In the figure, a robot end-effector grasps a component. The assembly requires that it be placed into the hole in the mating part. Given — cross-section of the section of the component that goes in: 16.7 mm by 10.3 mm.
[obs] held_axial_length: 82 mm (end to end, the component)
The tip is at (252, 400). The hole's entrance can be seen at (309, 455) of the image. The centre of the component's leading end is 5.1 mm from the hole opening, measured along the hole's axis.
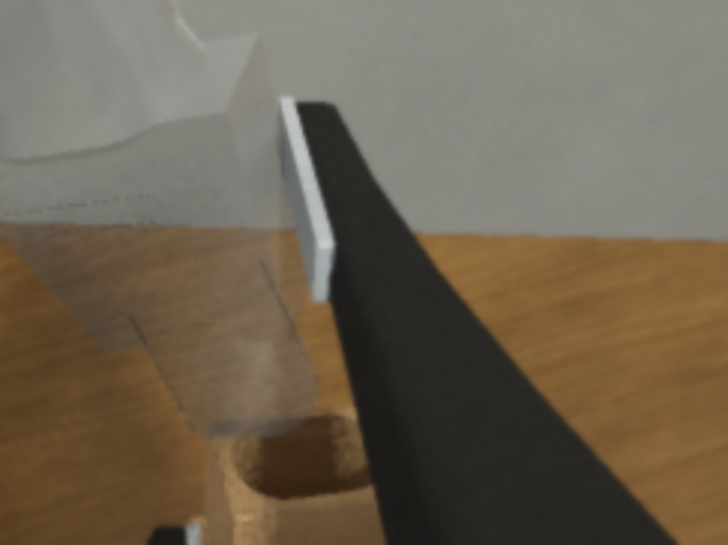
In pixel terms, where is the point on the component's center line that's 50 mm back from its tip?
(66, 37)
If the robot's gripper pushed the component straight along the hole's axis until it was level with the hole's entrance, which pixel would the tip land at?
(251, 437)
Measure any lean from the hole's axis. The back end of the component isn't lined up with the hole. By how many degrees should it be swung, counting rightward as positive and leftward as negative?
+23°
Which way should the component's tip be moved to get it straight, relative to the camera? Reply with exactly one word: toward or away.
toward
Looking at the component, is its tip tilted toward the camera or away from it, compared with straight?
away
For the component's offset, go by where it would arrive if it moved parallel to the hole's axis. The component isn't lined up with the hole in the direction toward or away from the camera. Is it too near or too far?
Too far
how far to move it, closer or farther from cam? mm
closer, 1.6 mm
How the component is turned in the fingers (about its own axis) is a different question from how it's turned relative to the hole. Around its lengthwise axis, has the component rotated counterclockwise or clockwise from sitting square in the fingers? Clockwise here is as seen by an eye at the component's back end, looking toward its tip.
Clockwise
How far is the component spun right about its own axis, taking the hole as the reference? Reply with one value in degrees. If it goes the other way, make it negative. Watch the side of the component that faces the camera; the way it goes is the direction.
-30
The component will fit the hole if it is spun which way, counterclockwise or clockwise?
counterclockwise
